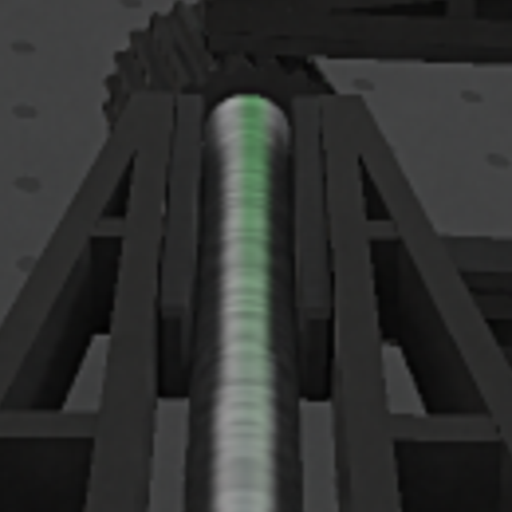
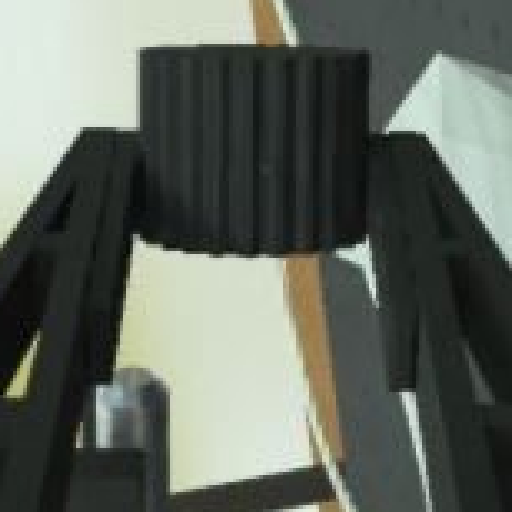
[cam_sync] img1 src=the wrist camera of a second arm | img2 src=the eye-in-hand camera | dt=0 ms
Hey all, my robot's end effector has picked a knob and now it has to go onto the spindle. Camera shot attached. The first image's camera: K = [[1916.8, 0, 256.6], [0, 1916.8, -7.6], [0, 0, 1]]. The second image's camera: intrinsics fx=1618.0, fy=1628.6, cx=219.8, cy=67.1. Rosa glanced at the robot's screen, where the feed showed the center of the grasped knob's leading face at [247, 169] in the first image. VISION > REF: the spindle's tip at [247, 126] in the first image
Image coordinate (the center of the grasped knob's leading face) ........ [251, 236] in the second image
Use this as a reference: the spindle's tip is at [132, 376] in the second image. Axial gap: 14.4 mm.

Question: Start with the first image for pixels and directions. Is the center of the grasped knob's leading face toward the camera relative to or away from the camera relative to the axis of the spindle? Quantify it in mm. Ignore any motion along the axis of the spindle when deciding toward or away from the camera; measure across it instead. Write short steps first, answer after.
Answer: The first image: leading end at [247, 169], spindle at [247, 126]
The second image: leading end at [251, 236], spindle at [132, 376]
Let g be the gap along the axis, d the offset away from the first image's camera, and s the offset to the right in the first image
s ≈ 0.1 mm
In the first image it looks -3.8 mm out along the axis: 0.43 g - 0.9 d = -3.8
In the second image it looks 12.2 mm out along the axis: 0.88 g - 0.04 d - 0.47 s = 12.2
Solving: g = 14.4 mm, d = 11.1 mm
Final answer: away, 11.1 mm
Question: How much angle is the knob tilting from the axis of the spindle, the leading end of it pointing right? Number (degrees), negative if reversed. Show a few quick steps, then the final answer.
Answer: Leading end at [247, 169]
10 mm back along its center line: [223, 122]
If it were straight, that would be at [248, 122]
The difference has a component of 24.4 px left
At about 10.59 px/mm, that's 24.4 / 10.59 = 2.3 mm
Its tail end leans asin(2.3 / 10) = 13° that way, so its leading end points right
Final answer: 13
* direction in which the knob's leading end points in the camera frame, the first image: [0.23, 0.36, -0.90]
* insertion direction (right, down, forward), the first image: [0.00, 0.36, -0.93]
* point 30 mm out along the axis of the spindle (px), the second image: [128, 69]
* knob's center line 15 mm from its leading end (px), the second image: [253, 70]
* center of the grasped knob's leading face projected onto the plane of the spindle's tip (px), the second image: [250, 379]
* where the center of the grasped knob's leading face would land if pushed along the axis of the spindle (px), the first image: [247, 248]
